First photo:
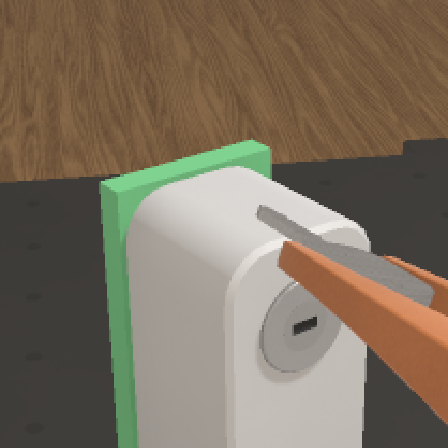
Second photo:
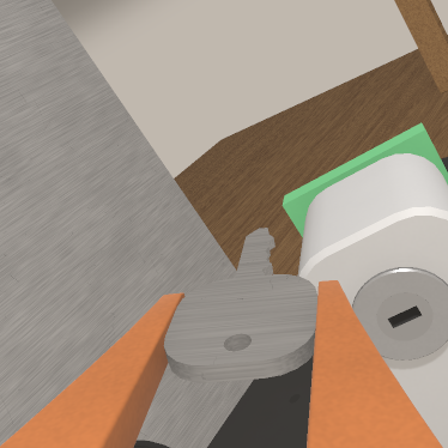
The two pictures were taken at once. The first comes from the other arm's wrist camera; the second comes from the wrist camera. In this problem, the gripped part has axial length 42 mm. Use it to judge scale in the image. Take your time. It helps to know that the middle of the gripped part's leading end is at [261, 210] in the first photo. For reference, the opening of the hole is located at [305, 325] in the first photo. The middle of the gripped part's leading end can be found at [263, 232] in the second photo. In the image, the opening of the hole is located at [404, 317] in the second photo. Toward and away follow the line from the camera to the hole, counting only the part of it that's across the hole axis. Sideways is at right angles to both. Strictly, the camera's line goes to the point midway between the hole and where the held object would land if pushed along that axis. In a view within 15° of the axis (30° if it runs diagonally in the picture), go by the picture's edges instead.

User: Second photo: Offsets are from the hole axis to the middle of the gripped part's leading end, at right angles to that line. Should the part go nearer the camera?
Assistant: No

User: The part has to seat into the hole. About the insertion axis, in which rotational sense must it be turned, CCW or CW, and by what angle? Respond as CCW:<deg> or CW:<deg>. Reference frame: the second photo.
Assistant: CCW:23

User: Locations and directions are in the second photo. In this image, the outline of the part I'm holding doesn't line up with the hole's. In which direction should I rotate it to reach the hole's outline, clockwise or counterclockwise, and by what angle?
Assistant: Counterclockwise, 23°.

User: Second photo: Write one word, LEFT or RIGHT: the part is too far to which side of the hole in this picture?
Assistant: LEFT

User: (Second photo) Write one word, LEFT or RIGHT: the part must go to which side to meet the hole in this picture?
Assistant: RIGHT

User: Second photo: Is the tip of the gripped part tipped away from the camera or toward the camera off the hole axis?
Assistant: Toward

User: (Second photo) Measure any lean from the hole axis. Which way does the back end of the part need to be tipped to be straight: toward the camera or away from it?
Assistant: The back end needs to be tipped toward the camera.

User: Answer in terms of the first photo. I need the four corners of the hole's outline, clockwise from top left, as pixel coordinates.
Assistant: [292, 324], [317, 315], [317, 326], [292, 336]

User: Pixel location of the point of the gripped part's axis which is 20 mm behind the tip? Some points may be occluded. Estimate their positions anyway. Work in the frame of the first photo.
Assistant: [325, 250]

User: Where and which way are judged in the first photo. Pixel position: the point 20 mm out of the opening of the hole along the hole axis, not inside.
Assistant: [365, 363]

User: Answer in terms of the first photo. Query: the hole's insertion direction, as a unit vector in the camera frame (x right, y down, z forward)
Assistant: [-0.59, -0.37, 0.71]

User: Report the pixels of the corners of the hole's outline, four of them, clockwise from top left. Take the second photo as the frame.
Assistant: [387, 318], [416, 305], [422, 315], [393, 328]

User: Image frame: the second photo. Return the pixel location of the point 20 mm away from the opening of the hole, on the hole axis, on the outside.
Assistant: [415, 374]

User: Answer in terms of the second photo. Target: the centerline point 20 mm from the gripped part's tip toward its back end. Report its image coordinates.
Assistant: [253, 285]

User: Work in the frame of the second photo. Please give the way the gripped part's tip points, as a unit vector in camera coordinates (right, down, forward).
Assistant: [0.03, -0.41, 0.91]

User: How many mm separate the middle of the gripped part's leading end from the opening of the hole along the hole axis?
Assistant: 4 mm

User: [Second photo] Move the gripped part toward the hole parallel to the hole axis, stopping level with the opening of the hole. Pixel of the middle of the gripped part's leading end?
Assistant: [266, 224]

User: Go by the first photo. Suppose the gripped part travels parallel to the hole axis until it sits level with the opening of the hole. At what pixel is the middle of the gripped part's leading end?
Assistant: [249, 203]

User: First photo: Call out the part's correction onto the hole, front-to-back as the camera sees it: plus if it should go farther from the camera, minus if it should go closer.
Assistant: +33 mm

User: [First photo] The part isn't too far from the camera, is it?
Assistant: No, it isn't.
